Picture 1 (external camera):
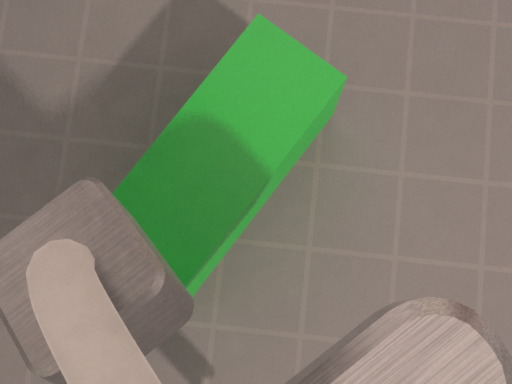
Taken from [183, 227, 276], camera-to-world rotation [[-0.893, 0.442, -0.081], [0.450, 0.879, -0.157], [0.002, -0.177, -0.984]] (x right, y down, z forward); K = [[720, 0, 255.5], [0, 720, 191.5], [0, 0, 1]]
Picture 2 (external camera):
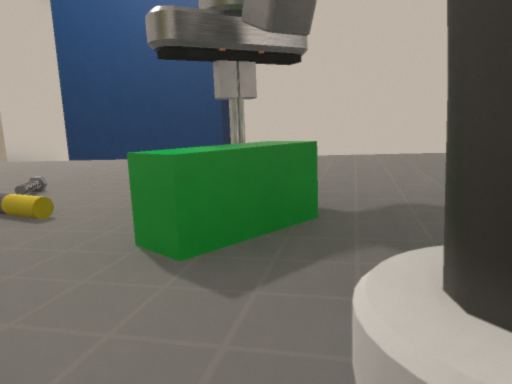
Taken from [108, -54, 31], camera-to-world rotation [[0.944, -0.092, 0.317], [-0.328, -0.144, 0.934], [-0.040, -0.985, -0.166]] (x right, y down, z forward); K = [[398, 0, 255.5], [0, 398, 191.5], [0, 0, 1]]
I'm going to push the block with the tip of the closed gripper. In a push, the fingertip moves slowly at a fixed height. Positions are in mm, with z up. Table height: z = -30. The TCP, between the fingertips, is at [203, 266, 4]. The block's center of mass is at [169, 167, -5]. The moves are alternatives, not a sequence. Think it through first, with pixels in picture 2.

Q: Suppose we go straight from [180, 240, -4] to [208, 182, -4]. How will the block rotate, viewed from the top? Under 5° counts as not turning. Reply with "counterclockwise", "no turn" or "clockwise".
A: Center of mass: [233, 188]
Path: [220, 173] to [285, 179]
Looking along the push, its line passes 42 mm left of the center of mass.
Pushing on the left turns it clockwise.
Answer: clockwise

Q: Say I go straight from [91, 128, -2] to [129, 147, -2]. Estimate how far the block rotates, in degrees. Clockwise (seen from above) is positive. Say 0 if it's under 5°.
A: Center of mass: [233, 188]
Path: [83, 210] to [167, 195]
Looking along the push, its line passes 1 mm right of the center of mass.
That leaves almost no lever to turn it.
Answer: 0

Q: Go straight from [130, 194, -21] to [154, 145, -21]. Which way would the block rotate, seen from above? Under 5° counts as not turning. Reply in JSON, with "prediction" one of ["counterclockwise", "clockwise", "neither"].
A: Center of mass: [233, 188]
Path: [163, 213] to [219, 226]
Looking along the push, its line passes 23 mm right of the center of mass.
Pushing on the right turns it counterclockwise.
Answer: {"prediction": "counterclockwise"}
